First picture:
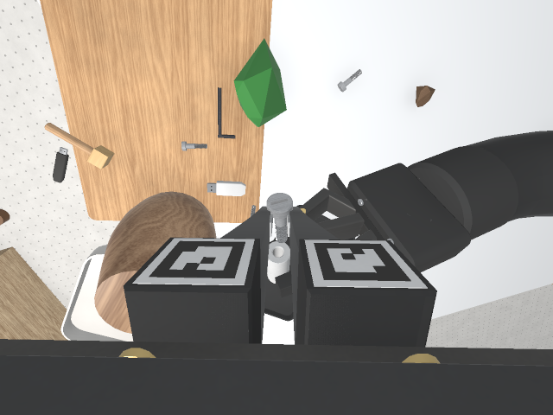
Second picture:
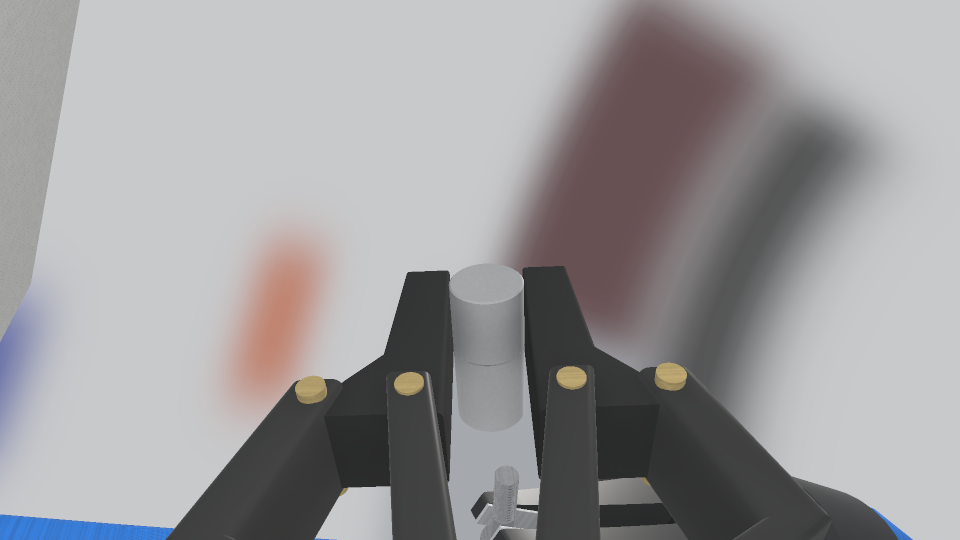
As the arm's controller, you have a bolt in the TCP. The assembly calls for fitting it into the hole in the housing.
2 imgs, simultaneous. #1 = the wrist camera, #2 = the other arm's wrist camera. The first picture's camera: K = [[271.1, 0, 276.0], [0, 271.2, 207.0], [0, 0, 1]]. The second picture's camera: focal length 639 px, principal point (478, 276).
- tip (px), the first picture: (281, 238)
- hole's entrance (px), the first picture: (278, 251)
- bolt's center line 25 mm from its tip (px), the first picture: (279, 208)
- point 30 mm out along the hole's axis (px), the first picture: (278, 224)
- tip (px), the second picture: (507, 474)
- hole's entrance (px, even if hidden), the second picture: (491, 409)
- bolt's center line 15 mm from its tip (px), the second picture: (503, 515)
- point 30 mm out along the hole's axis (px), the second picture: (495, 499)
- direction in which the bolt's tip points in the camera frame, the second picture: [0.03, -0.84, -0.54]
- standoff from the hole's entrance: 21 mm
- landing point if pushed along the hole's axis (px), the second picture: (505, 410)
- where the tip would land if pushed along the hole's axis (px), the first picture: (281, 256)
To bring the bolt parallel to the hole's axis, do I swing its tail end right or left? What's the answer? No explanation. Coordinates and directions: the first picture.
right
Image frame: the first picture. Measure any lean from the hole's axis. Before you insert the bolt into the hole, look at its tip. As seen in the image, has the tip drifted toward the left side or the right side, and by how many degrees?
The right side, 2 degrees
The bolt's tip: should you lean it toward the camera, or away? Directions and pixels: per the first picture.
away
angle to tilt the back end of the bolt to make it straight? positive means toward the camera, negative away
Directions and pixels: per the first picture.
+3°
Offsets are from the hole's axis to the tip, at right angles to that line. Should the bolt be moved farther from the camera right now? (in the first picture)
Yes
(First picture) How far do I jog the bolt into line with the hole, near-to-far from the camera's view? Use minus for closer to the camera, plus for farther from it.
+3 mm
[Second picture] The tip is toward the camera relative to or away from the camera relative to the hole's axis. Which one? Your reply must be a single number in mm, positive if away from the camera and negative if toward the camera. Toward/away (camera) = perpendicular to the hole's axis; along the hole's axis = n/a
-1
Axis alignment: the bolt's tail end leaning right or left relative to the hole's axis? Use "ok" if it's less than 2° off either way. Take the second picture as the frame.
left
